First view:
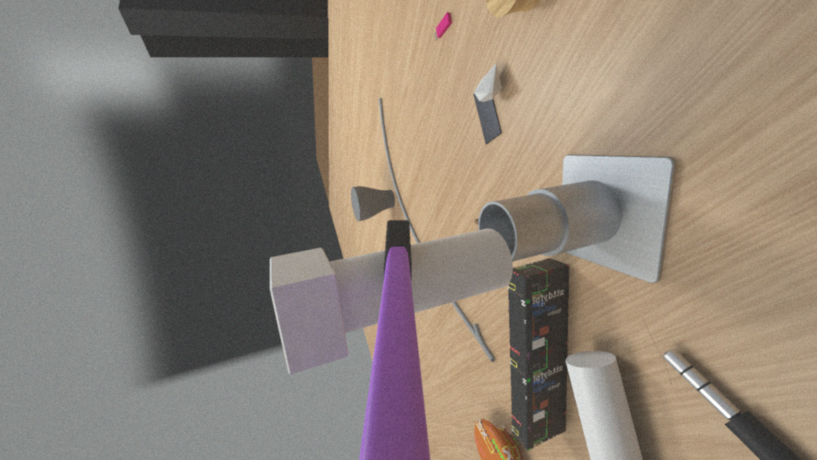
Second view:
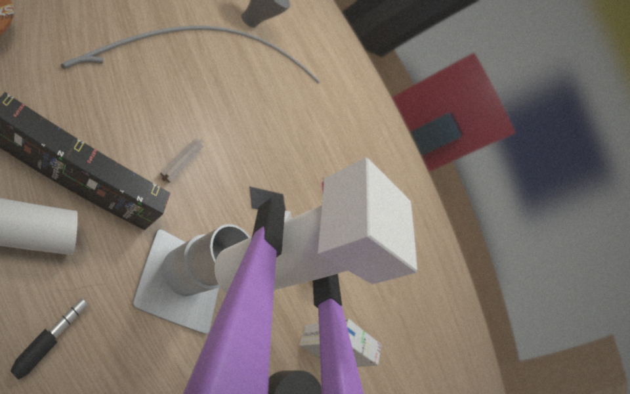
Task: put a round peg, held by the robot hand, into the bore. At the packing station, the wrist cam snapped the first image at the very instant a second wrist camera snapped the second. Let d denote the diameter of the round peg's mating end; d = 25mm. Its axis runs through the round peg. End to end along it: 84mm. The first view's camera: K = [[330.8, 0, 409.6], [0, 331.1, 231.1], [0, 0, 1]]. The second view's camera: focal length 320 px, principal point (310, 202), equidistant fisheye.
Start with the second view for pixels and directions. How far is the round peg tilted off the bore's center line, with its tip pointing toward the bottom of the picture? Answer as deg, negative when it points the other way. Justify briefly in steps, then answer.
Tip at (236, 272)
50 mm back along its center line: (314, 245)
If it were straight, that would be at (314, 245)
The difference has a component of 0.0 px toward the top of the picture
At about 2.69 px/mm, that's 0.0 / 2.69 = 0.0 mm
Its tail end leans asin(0.0 / 50) = 0° that way
=> 0

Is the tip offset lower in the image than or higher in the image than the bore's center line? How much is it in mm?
10.7 mm lower

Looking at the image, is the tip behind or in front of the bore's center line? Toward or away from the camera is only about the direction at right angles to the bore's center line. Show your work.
The second view: tip at (236, 272), bore at (234, 250)
The first view: tip at (493, 258), bore at (495, 232)
Let g be the gap along the axis, d the offset away from the second view's camera, and s the offset downward in the second view
s ≈ 10.7 mm
In the second view it looks -3.0 mm out along the axis: 0.61 g + 0.79 d - 0.04 s = -3.0
In the first view it looks 10.0 mm across the axis (down is positive): -0.94 d - 0.34 s = 10.0
Solving: g = 14.6 mm, d = -14.5 mm
=> in front
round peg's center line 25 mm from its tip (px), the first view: (439, 271)
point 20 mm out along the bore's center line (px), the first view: (459, 240)
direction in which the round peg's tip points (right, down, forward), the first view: [0.92, -0.18, 0.34]
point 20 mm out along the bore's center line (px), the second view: (256, 240)
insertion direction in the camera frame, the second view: [-0.73, 0.35, 0.59]
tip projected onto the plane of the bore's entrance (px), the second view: (221, 277)
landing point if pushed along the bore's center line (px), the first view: (521, 251)
